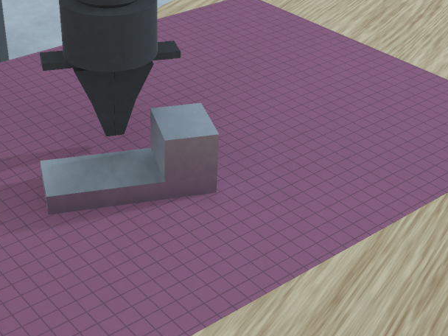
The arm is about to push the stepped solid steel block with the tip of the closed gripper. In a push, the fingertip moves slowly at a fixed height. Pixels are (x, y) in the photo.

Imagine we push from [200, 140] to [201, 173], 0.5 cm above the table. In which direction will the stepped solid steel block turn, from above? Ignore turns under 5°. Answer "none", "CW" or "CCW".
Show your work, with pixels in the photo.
In the photo, it goes mostly down.
The center of mass is at [150, 162]. Projected to the push's height, it's at [150, 176].
The push's line passes right of the center of mass.
Pushing down, right of the center of mass, turns it clockwise.
Answer: CW
